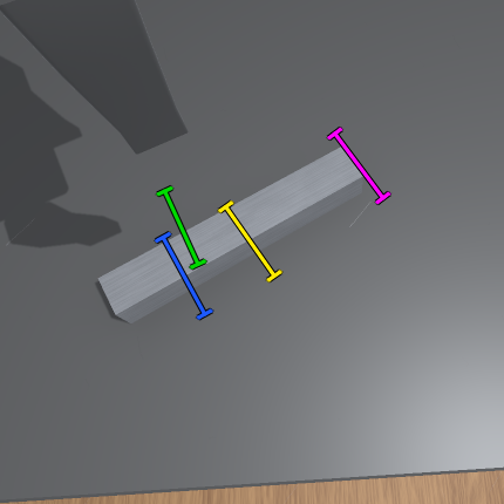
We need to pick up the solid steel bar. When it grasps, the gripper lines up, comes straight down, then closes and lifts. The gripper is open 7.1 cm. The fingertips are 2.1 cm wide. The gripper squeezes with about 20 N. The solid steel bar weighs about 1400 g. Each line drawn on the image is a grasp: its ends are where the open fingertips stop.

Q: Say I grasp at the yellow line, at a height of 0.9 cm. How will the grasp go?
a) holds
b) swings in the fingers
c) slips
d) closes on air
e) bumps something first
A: a
